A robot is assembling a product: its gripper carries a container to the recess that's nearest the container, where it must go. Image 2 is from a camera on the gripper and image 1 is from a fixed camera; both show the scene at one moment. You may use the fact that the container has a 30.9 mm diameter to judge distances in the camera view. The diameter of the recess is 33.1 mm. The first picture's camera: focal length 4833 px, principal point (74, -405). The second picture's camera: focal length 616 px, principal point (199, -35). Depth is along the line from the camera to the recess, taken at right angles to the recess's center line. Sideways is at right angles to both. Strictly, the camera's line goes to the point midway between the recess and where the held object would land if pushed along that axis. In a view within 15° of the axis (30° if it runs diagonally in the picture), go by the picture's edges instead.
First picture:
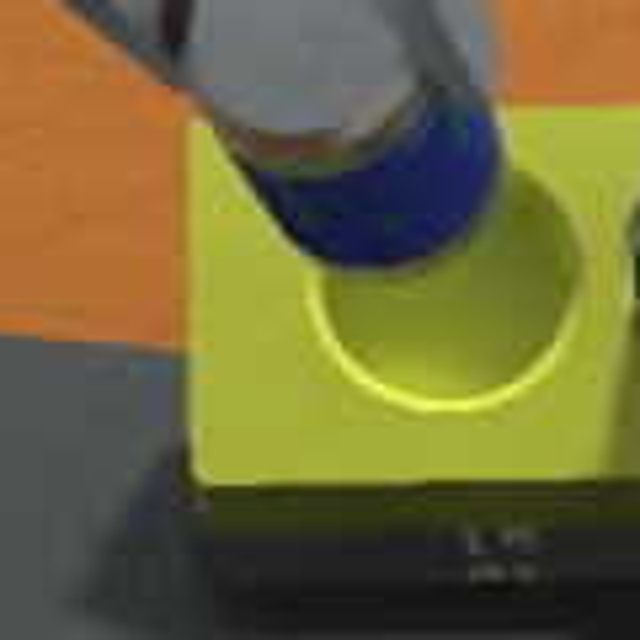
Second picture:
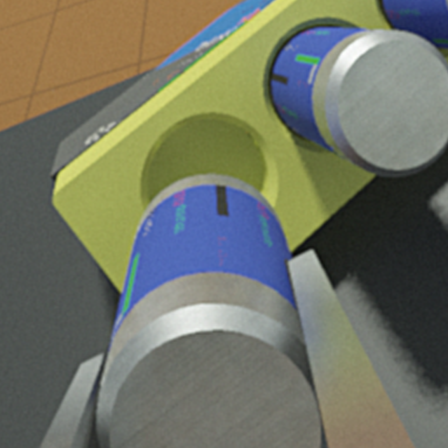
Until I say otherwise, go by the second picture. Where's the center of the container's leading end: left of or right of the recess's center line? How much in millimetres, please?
left, 7.1 mm
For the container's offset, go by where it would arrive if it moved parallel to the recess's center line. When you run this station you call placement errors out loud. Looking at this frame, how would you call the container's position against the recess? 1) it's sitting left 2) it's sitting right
1
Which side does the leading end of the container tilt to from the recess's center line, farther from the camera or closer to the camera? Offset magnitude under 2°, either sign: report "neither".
neither
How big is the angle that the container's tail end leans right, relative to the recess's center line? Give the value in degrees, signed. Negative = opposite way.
-12
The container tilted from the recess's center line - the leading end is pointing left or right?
right
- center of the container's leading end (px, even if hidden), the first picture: (389, 173)
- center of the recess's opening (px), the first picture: (445, 277)
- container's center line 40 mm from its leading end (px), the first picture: (316, 55)
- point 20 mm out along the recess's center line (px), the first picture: (444, 224)
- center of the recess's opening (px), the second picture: (210, 183)
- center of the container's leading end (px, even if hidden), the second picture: (210, 244)
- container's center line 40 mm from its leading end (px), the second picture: (213, 382)
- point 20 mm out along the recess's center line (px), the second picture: (225, 206)
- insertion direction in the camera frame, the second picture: [-0.16, 0.09, 0.98]
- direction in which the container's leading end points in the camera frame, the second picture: [0.00, -0.03, 1.00]
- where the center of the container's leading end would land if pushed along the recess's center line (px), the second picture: (186, 197)
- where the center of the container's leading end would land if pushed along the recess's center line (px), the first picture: (392, 268)
